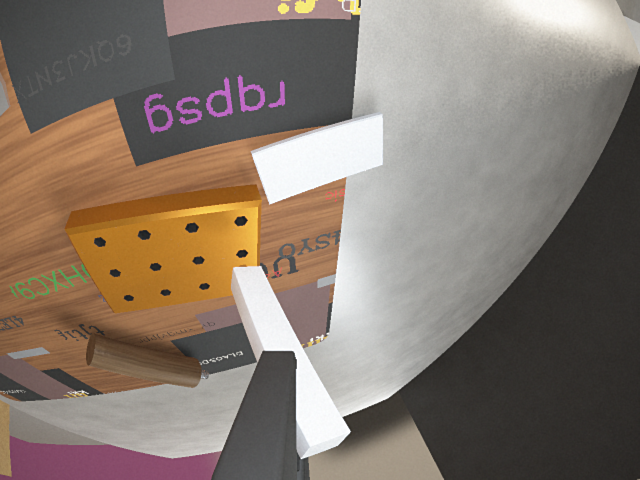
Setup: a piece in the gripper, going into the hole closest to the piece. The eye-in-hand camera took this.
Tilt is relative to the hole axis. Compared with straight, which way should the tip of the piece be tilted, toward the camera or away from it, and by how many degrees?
Toward the camera, 11°

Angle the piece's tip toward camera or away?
toward

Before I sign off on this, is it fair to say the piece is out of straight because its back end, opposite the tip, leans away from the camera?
No

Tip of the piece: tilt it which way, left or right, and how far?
5° to the right

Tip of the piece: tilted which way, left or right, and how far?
5° to the left

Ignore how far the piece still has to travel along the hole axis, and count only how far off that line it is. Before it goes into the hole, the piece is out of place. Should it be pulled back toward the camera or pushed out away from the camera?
Pushed out

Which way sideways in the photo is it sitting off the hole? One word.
left
